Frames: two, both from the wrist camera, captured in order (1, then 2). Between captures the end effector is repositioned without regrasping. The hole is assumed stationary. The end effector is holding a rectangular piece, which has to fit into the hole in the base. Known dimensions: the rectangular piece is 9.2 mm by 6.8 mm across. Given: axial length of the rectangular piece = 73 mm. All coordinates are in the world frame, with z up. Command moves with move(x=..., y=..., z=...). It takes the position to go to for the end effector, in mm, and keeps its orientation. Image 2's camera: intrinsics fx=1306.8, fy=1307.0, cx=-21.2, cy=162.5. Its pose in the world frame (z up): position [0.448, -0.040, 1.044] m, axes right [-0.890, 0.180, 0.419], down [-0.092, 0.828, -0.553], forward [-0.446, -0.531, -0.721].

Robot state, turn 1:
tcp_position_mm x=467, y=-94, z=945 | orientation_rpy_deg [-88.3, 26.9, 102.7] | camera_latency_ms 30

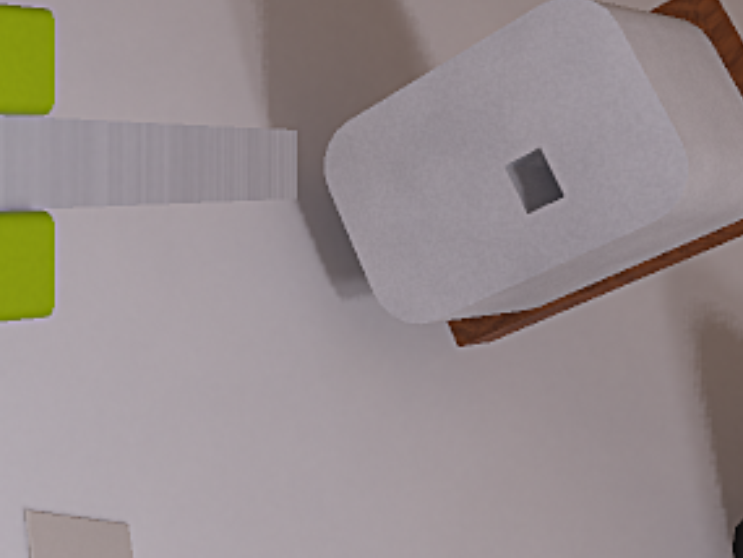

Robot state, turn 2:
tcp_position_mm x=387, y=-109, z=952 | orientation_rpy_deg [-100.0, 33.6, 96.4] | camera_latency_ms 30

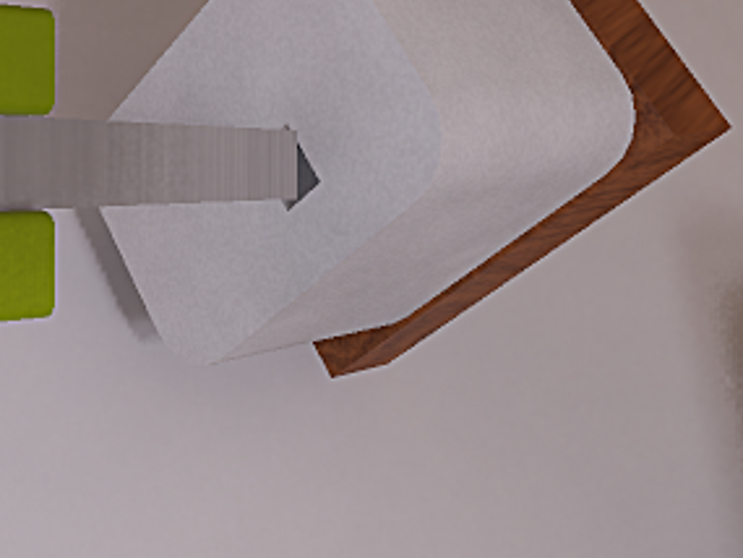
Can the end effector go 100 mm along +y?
move(x=387, y=-9, z=952)
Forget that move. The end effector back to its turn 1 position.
move(x=467, y=-94, z=945)
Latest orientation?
[-100.0, 33.6, 96.4]
